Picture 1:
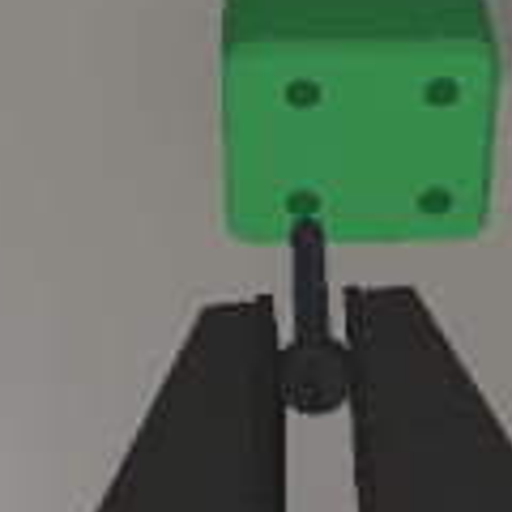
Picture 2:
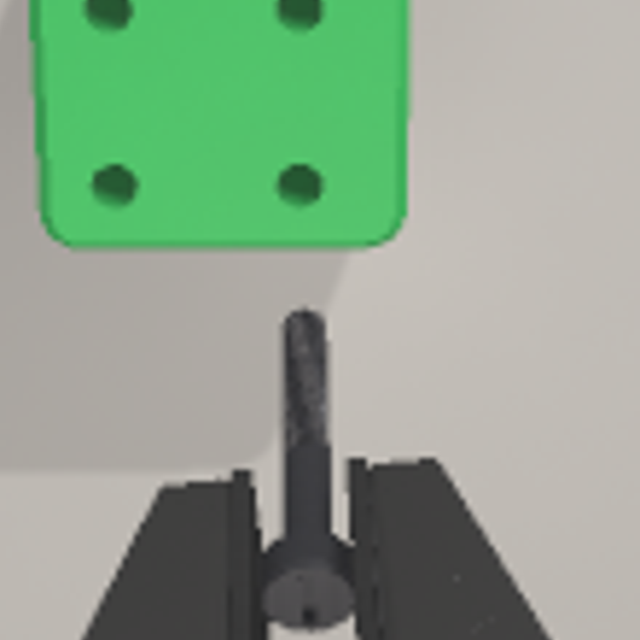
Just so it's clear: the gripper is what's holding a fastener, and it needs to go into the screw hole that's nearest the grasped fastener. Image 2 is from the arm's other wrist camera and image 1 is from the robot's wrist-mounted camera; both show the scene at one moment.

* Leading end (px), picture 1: x=307, y=231
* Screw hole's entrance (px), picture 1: x=303, y=94
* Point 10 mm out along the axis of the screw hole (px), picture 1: x=304, y=137
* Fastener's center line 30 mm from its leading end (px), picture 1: x=314, y=369
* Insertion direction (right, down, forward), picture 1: [-0.04, -0.53, 0.84]
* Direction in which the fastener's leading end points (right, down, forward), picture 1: [-0.05, -0.36, 0.93]
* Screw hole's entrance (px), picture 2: x=299, y=185
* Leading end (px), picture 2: x=304, y=325
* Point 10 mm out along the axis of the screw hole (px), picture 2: x=300, y=227
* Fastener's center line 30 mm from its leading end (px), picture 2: x=308, y=572
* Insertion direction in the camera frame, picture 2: [-0.03, -0.38, 0.92]
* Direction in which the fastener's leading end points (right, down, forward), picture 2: [-0.02, -0.55, 0.83]
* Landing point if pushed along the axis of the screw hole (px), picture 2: x=301, y=188
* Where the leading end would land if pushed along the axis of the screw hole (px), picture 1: x=301, y=92
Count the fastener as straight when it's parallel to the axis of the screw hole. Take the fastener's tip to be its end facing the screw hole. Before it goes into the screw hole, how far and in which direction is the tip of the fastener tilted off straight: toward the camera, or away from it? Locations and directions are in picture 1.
11° away from the camera
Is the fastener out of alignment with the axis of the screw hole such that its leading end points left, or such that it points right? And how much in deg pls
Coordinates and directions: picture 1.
0°
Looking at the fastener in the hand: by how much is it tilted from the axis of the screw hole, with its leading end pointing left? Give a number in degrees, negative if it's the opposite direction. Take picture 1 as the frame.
0
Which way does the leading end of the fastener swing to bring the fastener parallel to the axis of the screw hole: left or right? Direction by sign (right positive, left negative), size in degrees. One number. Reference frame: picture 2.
0
